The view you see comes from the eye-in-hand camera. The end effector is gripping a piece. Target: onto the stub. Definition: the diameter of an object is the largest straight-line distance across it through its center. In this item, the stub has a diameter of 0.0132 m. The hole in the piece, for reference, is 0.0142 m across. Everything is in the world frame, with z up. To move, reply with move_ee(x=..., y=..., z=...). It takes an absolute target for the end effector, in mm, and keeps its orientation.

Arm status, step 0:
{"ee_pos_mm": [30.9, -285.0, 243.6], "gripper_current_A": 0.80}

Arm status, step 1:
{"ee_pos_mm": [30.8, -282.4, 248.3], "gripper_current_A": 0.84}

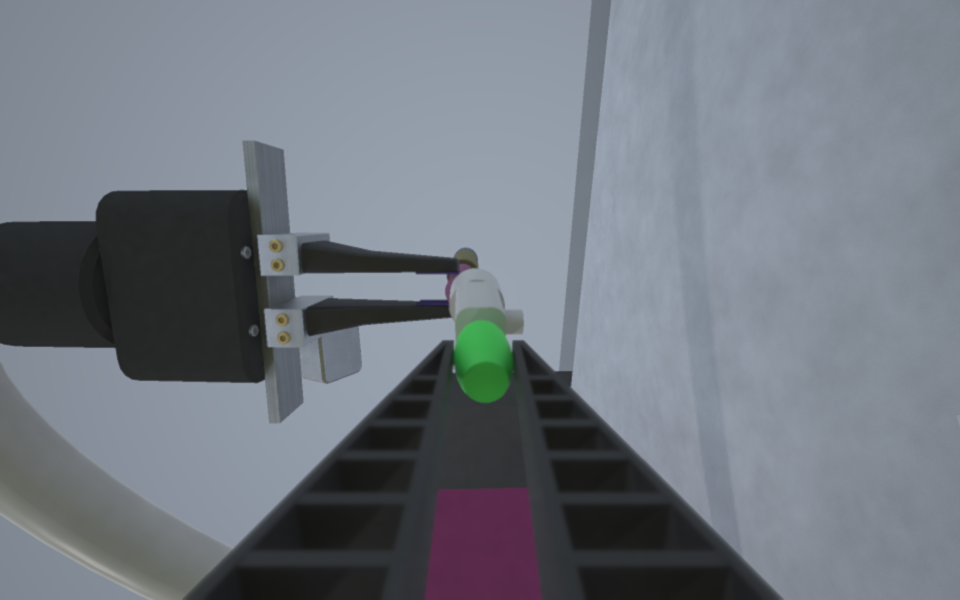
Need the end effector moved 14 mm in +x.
move_ee(x=44.8, y=-282.4, z=248.3)

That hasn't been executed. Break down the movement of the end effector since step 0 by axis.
[-0.1, 2.6, 4.7]
